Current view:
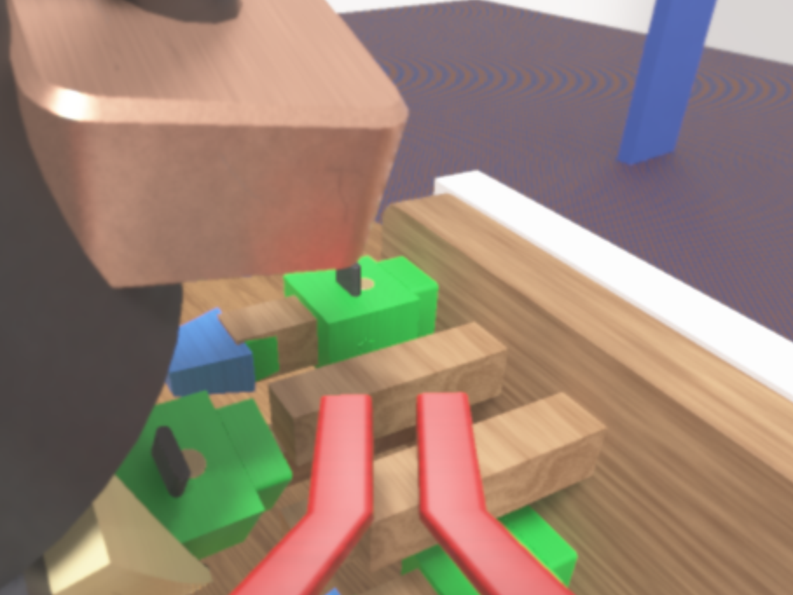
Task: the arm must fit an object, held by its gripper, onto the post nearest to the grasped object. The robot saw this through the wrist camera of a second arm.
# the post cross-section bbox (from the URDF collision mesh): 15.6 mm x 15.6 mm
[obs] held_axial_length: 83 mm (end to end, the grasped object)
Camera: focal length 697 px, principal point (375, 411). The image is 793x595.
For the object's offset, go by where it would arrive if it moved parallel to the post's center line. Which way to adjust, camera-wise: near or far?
Far.
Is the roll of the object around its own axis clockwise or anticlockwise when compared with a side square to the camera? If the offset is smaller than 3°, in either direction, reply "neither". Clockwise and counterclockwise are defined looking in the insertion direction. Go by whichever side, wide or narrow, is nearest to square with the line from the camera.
Anticlockwise
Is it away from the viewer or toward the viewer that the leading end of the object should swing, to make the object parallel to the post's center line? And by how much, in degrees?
8° toward
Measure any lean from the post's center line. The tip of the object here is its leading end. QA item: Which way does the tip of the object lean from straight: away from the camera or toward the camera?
The tip leans 8° away from the camera.
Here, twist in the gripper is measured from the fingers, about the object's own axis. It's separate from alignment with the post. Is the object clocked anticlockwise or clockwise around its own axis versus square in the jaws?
Clockwise
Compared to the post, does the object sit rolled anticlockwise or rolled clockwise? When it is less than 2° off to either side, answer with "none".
Clockwise
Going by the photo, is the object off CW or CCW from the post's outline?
It's off 28° CW.
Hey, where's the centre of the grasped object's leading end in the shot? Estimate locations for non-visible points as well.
(262, 455)
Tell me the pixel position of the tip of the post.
(282, 424)
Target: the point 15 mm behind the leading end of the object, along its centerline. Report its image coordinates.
(204, 475)
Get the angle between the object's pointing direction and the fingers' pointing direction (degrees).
59
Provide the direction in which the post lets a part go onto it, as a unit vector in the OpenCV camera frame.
[0.87, -0.29, 0.40]
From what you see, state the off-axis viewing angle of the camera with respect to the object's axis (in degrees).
68
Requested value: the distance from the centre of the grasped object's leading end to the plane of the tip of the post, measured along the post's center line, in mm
7.8
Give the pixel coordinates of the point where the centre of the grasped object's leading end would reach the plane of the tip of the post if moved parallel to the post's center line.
(291, 445)
